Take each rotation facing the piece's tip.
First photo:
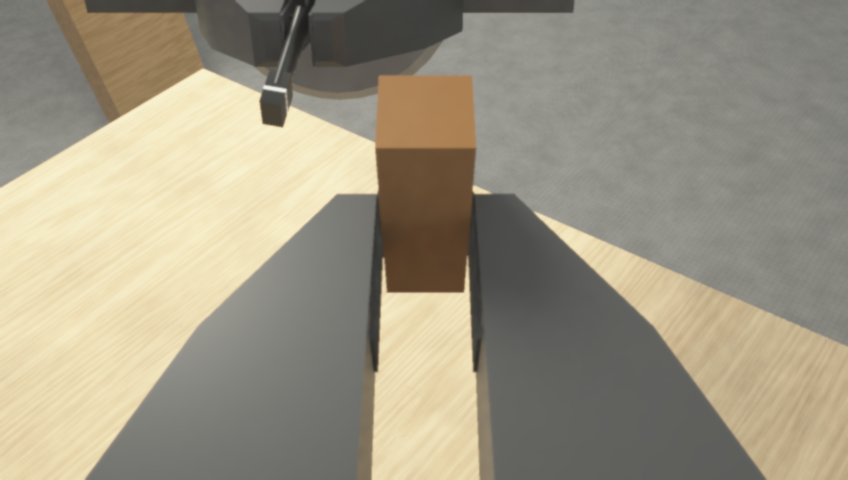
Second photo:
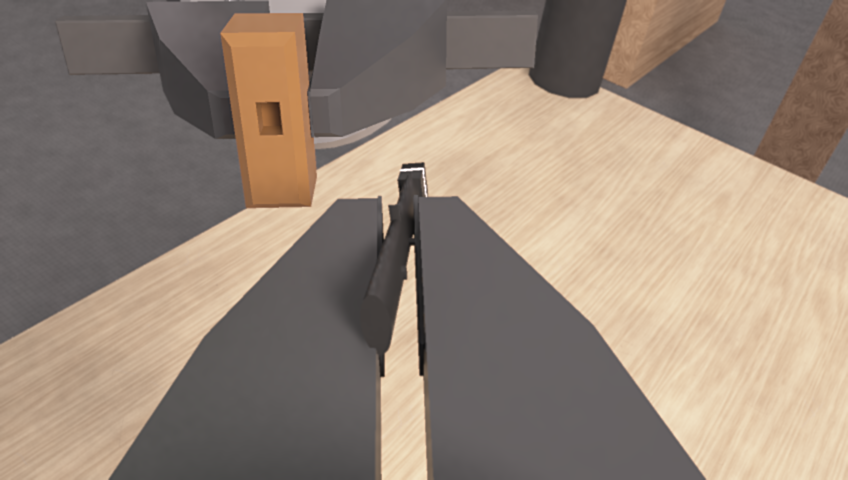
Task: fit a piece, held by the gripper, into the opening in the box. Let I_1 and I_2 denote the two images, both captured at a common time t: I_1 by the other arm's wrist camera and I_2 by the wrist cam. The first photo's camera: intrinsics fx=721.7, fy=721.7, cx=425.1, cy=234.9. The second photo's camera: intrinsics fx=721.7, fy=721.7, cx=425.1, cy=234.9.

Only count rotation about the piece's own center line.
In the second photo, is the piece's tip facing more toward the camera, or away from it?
away
